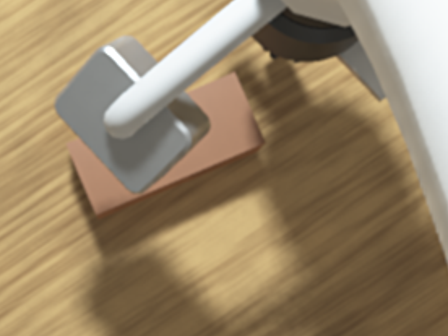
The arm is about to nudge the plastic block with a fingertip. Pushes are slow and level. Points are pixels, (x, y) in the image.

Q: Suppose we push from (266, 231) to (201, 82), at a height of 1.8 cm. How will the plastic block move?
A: It slides, and turns counterclockwise by about 45° (seen from above).
